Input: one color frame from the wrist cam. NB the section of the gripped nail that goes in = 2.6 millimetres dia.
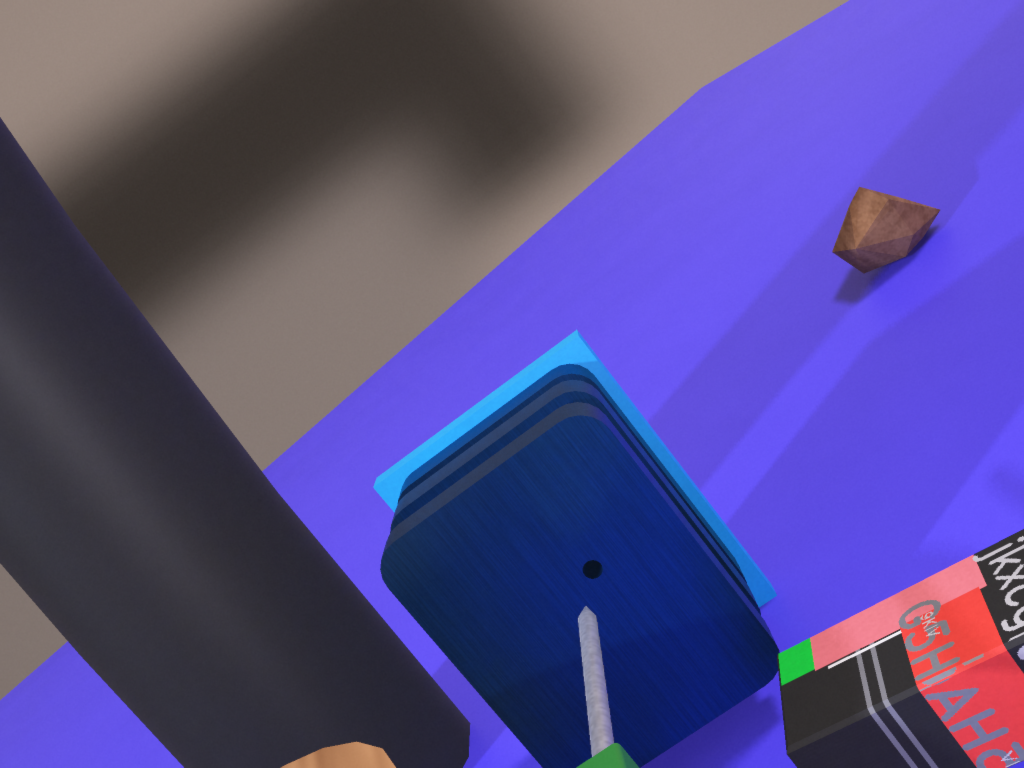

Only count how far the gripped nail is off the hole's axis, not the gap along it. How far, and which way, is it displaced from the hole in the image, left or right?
2 mm left
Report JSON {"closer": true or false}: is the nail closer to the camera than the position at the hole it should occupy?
{"closer": true}
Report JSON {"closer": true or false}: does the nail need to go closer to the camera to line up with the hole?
{"closer": false}
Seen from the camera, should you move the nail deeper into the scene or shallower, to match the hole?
Deeper
